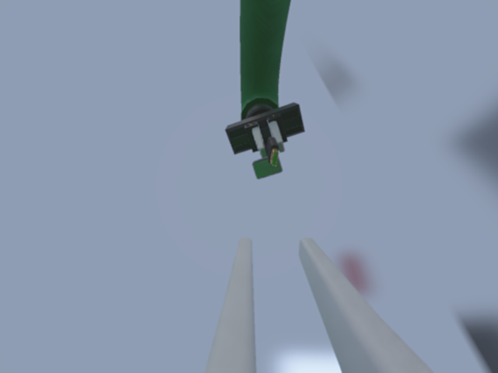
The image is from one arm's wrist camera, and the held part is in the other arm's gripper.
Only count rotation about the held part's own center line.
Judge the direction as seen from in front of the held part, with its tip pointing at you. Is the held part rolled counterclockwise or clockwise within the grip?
Clockwise
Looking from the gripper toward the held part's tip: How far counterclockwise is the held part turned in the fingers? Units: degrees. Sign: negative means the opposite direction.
27
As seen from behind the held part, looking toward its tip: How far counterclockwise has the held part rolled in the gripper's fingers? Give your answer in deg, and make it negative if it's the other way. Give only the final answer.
27
